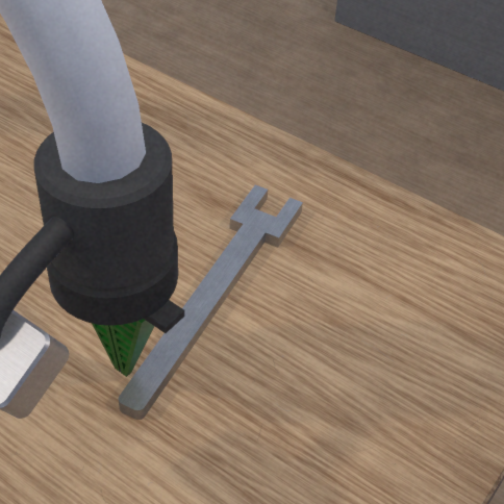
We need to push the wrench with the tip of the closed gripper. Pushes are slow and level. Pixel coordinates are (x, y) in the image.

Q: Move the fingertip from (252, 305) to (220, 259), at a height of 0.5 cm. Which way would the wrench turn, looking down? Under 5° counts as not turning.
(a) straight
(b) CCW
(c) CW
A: b
